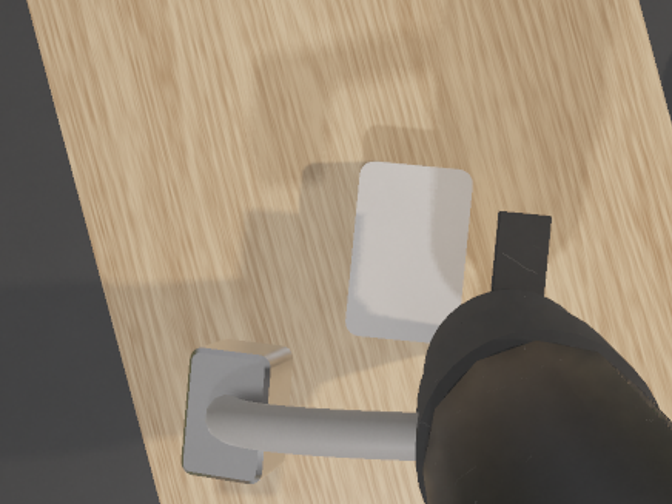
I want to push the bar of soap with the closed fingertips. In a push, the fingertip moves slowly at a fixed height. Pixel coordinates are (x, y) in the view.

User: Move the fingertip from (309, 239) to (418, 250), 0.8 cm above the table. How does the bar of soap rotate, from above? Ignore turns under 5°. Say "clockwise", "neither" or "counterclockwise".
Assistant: neither
